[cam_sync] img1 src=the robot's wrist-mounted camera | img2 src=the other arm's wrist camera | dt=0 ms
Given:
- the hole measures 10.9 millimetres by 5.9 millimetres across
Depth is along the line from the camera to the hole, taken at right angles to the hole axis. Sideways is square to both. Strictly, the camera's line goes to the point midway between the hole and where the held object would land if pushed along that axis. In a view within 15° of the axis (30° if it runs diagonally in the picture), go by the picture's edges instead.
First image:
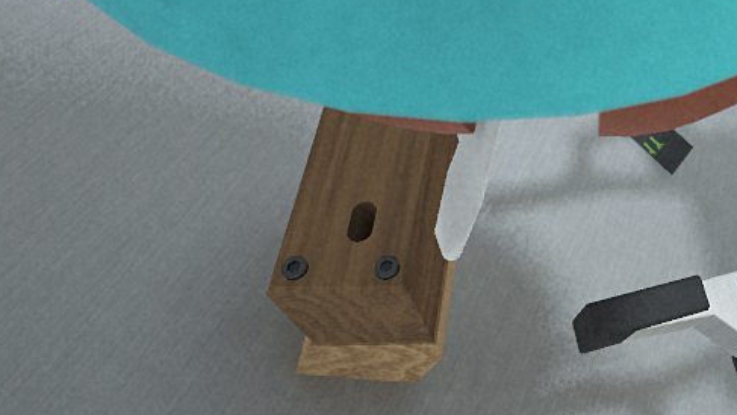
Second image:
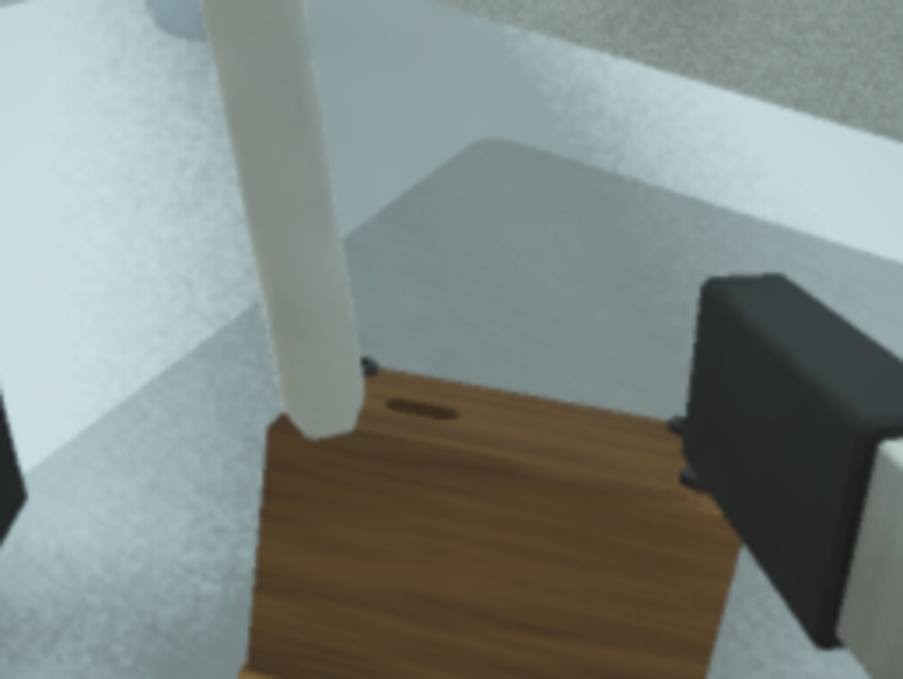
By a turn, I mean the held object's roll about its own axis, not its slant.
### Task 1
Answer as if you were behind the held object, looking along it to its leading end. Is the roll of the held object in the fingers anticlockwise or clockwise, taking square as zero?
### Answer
Anticlockwise
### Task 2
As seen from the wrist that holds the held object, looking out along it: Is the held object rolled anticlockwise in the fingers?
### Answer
Yes
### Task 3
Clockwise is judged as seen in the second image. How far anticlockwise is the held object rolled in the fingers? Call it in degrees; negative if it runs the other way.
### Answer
24
